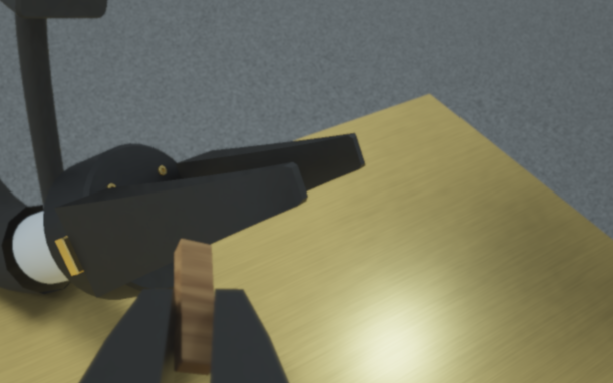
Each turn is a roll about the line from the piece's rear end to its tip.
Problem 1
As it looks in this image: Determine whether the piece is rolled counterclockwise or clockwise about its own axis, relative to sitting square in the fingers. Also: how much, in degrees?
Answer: 22° clockwise

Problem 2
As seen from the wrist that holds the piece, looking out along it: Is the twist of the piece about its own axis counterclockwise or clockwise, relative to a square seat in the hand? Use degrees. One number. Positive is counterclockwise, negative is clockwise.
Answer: -22

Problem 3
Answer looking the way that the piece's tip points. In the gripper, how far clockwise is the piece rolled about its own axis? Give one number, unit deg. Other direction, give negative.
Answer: 22
